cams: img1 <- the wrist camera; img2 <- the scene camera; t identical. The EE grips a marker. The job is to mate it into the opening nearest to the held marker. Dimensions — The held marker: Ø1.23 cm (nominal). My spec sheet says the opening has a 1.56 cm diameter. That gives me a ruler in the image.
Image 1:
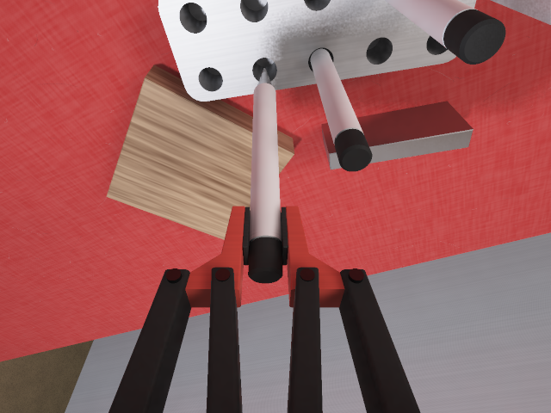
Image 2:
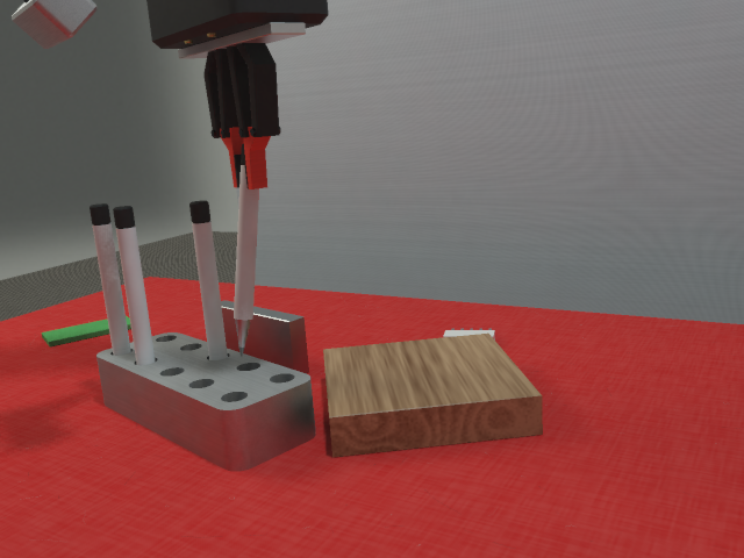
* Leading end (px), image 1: (264, 68)
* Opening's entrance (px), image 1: (264, 70)
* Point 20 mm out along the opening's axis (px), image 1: (264, 83)
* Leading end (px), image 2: (241, 356)
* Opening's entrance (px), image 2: (248, 366)
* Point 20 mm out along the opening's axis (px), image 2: (245, 337)
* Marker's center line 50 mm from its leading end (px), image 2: (245, 279)
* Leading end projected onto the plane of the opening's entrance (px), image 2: (242, 368)
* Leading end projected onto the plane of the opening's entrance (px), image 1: (264, 63)

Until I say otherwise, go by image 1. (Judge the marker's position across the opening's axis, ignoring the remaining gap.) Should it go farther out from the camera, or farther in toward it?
Farther out from the camera, 4.1 mm.

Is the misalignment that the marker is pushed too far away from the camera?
No

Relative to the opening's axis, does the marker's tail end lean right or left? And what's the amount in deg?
Right, 0.5°

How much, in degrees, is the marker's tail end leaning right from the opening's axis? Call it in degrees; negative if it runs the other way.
+0.5

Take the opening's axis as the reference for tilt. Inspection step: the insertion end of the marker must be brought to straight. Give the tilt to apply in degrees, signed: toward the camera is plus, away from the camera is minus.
-10.1°

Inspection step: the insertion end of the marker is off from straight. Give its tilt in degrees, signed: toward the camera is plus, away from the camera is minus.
10.1°

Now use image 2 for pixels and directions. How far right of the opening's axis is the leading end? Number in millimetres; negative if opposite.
-3.8

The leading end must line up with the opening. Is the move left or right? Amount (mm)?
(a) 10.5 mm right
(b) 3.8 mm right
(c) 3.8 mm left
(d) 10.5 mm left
b

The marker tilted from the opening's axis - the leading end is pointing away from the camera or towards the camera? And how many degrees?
Towards, 4.5°

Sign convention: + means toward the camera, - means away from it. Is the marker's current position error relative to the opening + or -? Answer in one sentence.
The error is +.

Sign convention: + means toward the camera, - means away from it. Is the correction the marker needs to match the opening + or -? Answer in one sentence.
The correction is -.
